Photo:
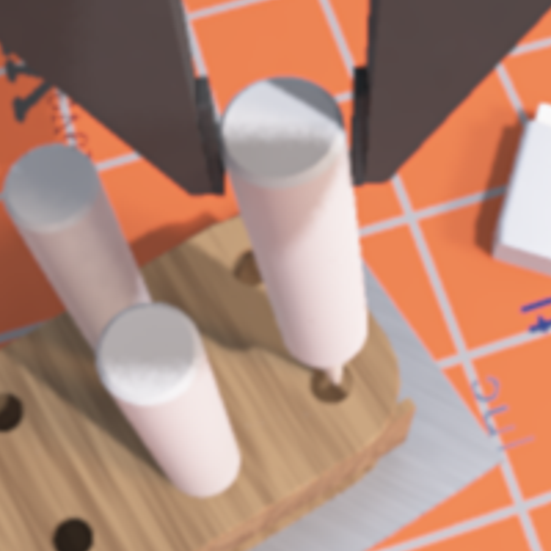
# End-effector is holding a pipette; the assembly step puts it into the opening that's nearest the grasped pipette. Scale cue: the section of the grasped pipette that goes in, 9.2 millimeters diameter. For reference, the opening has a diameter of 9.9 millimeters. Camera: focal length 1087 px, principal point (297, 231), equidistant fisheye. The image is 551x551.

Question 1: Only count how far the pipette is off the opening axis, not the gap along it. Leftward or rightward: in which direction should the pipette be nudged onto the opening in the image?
Leftward
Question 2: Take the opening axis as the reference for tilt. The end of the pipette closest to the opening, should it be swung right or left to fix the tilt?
It should be swung left.
